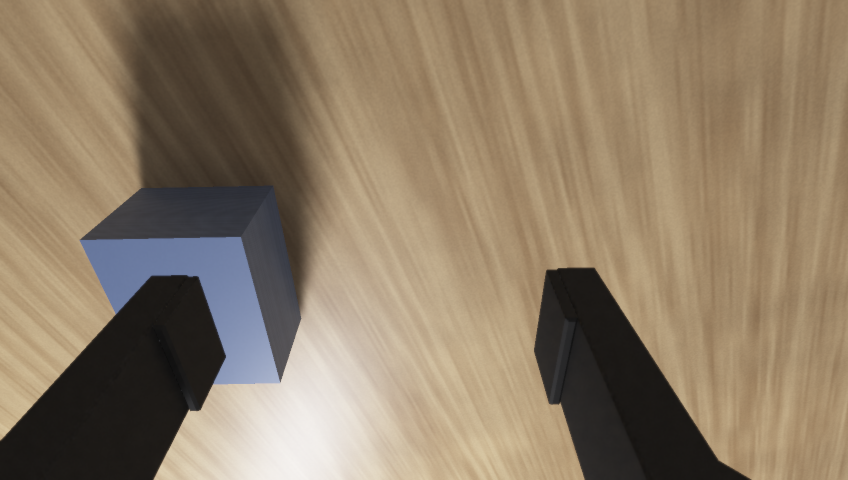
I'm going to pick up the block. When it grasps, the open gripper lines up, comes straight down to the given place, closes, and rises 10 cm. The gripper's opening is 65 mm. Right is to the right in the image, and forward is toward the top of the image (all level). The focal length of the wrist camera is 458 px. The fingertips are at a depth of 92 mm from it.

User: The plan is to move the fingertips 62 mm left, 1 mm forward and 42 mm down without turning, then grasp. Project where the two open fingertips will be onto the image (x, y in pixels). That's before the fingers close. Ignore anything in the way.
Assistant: [46, 214] and [282, 209]

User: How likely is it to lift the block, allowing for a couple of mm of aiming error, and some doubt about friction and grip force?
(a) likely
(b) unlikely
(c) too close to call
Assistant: a

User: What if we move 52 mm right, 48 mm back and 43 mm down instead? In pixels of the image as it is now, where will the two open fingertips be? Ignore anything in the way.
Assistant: [453, 337] and [647, 333]

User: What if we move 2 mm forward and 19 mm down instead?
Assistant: [243, 256] and [522, 251]
